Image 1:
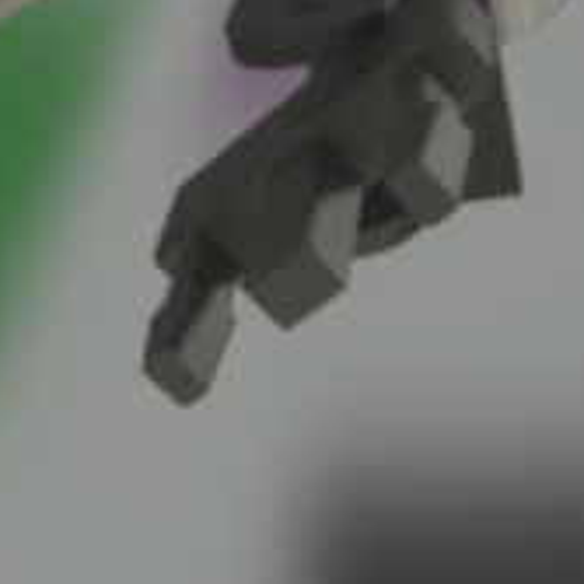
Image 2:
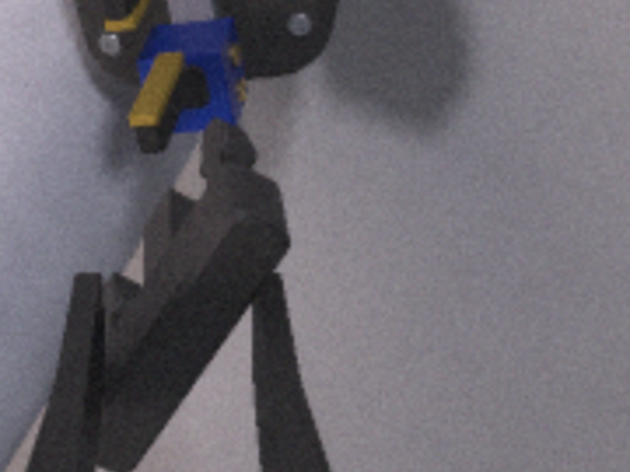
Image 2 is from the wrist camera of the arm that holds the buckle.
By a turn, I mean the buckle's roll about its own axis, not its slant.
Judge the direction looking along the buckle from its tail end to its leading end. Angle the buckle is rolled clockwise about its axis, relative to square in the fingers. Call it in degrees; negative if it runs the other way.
+30.4
